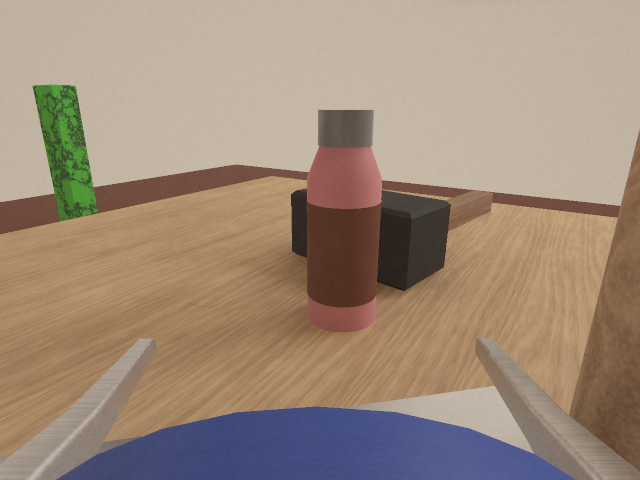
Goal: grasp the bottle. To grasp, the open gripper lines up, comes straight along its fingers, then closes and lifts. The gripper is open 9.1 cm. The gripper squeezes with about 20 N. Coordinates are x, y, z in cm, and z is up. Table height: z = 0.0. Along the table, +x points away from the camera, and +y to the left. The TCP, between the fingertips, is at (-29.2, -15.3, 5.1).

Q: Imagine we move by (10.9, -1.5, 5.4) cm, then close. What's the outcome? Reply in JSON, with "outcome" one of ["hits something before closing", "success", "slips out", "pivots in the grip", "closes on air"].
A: {"outcome": "success"}

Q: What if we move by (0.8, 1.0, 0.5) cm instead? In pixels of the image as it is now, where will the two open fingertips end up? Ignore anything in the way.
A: (129, 316) and (433, 317)
